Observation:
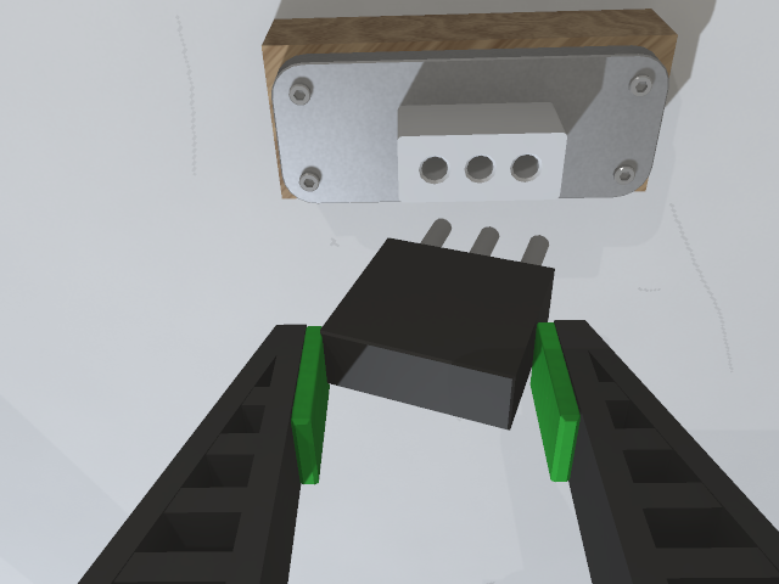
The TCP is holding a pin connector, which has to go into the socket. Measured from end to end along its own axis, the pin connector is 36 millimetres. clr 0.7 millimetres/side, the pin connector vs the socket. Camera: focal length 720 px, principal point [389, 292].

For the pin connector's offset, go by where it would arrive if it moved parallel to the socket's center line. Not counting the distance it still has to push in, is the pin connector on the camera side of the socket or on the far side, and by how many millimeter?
On the far side, 3.9 mm.
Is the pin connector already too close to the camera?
No
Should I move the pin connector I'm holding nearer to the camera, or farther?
I should move it nearer.
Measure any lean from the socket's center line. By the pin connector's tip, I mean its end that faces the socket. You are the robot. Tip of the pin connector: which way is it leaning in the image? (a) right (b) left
a
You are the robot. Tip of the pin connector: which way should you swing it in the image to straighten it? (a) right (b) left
b
